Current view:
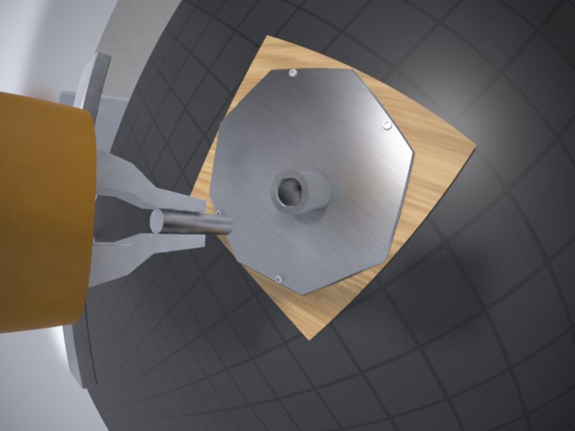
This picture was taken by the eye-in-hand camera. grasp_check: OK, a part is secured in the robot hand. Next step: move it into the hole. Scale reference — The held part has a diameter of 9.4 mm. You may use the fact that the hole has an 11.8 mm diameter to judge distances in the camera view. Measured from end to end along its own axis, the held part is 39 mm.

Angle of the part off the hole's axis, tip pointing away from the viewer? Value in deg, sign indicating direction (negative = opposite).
4
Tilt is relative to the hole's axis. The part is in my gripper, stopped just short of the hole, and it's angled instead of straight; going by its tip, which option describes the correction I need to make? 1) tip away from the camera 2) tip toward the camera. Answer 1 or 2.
2
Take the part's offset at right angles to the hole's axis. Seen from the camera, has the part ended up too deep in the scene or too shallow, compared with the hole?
Too deep
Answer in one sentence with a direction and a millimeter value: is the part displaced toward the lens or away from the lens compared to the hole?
It is displaced 33.1 mm away from the lens.
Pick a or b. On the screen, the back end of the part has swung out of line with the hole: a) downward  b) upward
b
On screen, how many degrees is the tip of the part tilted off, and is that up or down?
8°, down
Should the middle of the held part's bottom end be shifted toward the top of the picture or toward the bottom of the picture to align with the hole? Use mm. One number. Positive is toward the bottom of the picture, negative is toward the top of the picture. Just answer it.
-12.3
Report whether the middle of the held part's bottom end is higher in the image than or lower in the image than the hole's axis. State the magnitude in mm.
12.3 mm lower
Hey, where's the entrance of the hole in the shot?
[288, 192]
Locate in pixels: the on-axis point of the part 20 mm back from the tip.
[194, 223]
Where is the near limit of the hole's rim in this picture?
[301, 190]
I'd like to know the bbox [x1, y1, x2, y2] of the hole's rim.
[277, 177, 301, 206]
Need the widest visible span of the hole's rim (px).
28
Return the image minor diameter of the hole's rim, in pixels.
24
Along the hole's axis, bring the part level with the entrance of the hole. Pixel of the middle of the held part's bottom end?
[233, 224]
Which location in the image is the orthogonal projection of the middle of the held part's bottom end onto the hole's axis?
[281, 192]
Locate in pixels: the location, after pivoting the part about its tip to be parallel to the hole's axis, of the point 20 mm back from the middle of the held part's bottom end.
[192, 230]
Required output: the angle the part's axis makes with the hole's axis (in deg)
9
